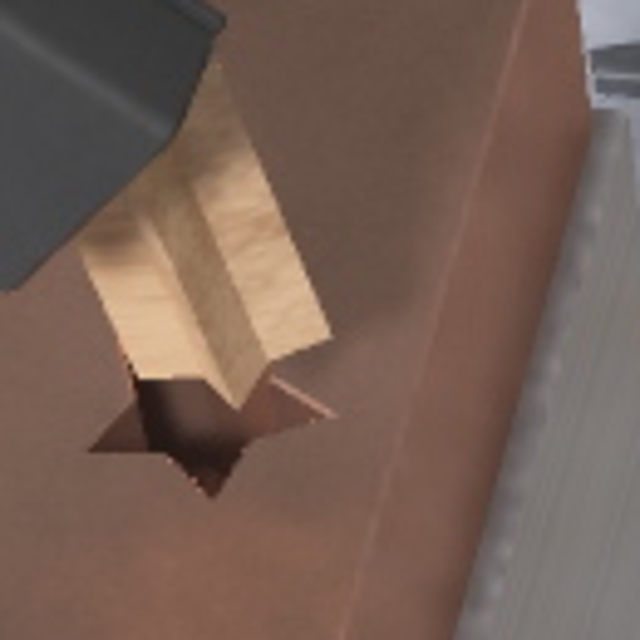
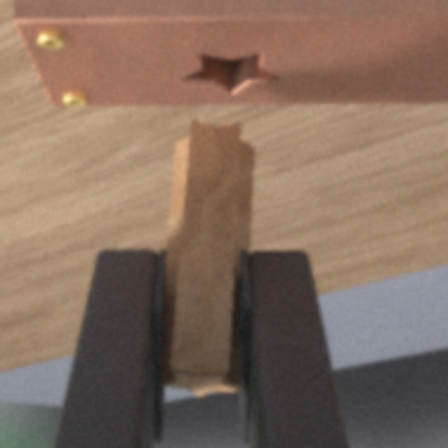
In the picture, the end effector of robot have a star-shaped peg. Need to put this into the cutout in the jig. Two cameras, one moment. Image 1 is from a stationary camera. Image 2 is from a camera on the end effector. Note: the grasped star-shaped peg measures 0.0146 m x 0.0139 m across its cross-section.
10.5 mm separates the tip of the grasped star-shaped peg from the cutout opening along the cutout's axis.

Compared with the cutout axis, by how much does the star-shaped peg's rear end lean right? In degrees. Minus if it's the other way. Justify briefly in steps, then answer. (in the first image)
Tip at (236, 340)
10 mm back along its center line: (196, 248)
If it were straight, that would be at (217, 243)
The difference has a component of 21.9 px left
At about 14.02 px/mm, that's 21.9 / 14.02 = 1.6 mm
Its rear end leans asin(1.6 / 10) = 9° that way, so its tip points right
Answer: -9
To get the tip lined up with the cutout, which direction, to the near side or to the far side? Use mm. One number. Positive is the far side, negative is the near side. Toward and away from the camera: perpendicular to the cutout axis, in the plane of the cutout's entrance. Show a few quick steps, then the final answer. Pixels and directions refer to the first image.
The first image: tip at (236, 340), cutout at (203, 402)
The second image: tip at (215, 135), cutout at (231, 72)
Let g be the gap along the axis, d the offset away from the first image's camera, and s the offset to the right in the first image
s ≈ 3.3 mm
In the first image it looks 4.0 mm out along the axis: 0.69 g + 0.72 d = 4.0
In the second image it looks 11.5 mm out along the axis: 0.91 g - 0.16 d + 0.38 s = 11.5
Solving: g = 10.5 mm, d = -4.5 mm
Answer: 4.5
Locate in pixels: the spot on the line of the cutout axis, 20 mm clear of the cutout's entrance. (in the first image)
(164, 213)
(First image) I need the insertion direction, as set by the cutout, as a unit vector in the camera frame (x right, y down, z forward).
[0.05, 0.62, 0.78]
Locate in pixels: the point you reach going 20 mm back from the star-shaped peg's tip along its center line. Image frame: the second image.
(209, 235)
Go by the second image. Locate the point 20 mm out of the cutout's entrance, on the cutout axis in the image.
(231, 176)
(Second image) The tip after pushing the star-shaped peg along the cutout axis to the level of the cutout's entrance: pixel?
(216, 83)
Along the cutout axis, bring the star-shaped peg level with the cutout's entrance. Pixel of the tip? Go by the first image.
(256, 436)
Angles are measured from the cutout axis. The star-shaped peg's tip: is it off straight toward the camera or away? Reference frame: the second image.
Away, by 8°.
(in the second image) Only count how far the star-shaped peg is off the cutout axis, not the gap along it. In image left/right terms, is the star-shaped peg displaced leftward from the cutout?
Yes
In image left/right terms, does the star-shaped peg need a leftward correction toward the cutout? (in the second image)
No
